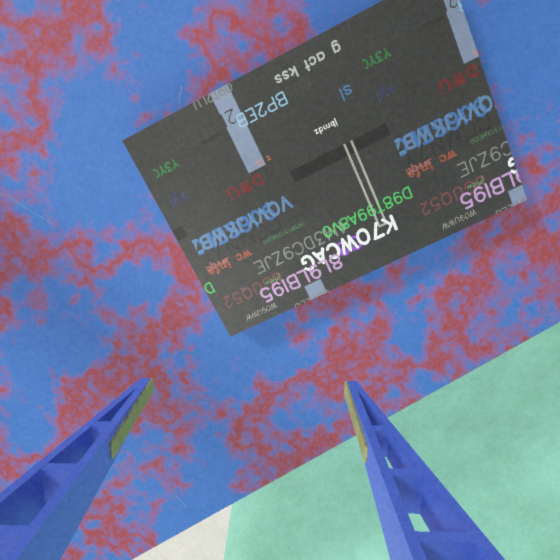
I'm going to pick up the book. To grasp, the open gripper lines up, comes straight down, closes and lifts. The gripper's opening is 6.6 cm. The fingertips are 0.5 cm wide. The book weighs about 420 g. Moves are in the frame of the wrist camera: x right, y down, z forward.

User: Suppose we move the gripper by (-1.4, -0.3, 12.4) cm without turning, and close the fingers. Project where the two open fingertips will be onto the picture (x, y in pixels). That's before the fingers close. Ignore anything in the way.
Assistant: (191, 331) and (292, 333)

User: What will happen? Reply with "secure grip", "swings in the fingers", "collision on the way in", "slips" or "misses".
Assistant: slips

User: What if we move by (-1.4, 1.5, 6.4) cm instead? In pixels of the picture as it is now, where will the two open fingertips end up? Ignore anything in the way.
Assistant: (164, 382) and (296, 384)

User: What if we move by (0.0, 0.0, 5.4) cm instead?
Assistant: (188, 355) and (326, 357)

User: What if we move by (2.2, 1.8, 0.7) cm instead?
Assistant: (220, 429) and (401, 432)

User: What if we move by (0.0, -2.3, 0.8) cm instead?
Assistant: (160, 316) and (340, 319)
